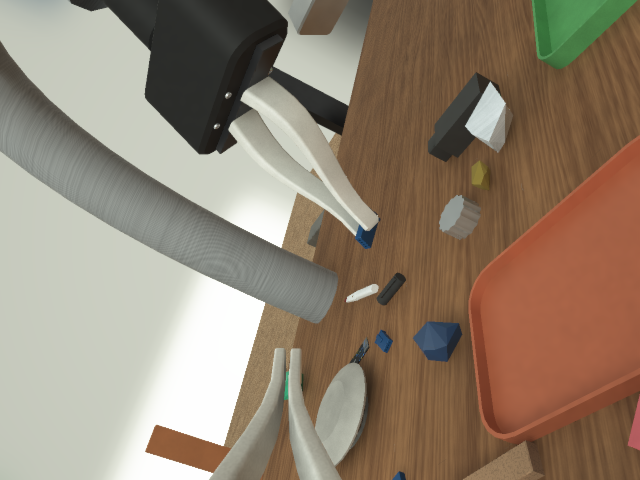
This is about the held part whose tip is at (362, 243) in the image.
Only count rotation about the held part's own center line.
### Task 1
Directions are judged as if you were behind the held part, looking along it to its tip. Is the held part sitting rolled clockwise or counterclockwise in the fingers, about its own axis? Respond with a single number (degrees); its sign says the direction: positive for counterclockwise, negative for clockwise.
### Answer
27

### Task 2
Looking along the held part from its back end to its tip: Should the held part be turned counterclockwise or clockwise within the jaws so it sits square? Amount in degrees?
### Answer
clockwise, 27°

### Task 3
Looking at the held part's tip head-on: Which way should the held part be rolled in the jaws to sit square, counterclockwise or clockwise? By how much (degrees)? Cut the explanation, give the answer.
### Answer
counterclockwise, 27°
